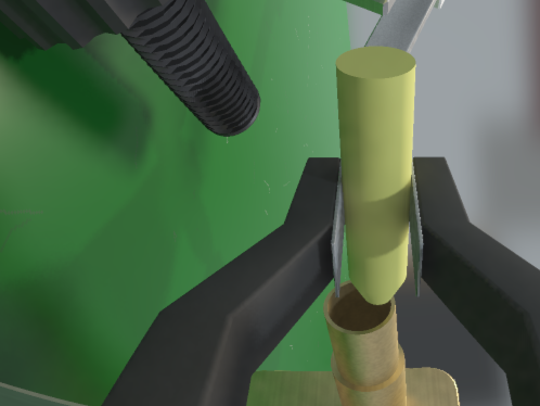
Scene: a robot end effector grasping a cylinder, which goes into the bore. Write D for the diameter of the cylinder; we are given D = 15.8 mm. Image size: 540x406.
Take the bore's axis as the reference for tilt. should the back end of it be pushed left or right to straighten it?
left

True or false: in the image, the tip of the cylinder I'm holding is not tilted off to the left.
False

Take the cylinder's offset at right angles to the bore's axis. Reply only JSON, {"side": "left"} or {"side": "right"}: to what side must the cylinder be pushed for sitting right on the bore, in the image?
{"side": "left"}

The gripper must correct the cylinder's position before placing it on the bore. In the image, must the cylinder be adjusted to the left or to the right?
To the left
